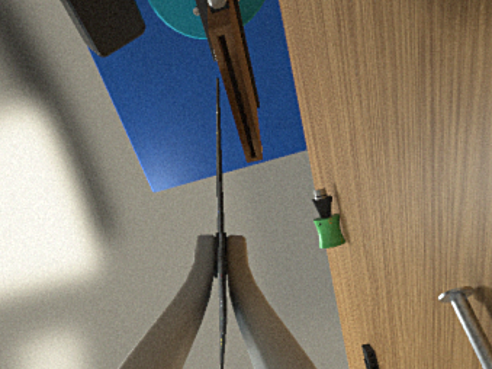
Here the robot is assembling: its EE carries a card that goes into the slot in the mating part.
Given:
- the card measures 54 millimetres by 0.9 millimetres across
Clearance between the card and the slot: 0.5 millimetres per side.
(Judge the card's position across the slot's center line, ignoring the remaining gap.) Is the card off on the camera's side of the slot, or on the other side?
the other side
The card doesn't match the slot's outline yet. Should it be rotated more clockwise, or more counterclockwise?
It should be rotated more counterclockwise.
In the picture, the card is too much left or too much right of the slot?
Too much left
